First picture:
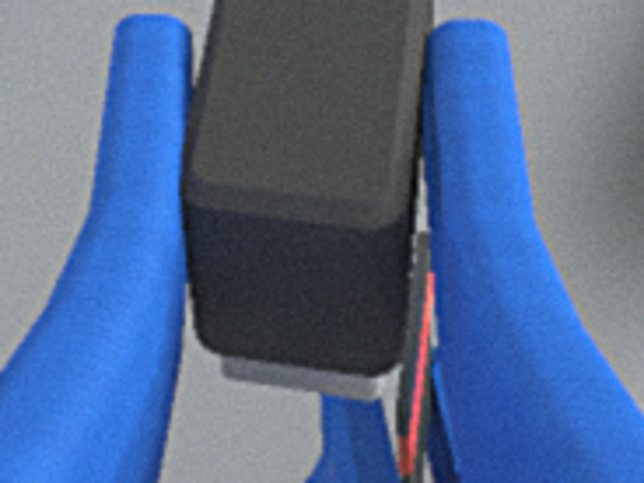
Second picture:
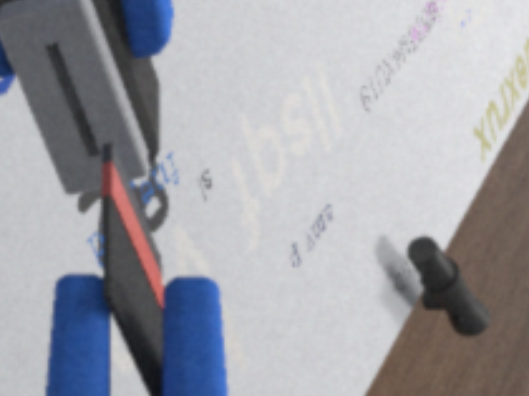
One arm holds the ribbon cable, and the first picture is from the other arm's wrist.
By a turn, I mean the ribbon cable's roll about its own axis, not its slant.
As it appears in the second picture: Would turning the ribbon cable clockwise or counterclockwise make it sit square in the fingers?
Clockwise
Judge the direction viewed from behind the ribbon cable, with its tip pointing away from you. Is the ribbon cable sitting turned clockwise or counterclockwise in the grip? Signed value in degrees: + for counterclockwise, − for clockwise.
+20
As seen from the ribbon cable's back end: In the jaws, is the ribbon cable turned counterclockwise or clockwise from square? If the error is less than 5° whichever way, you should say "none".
Counterclockwise
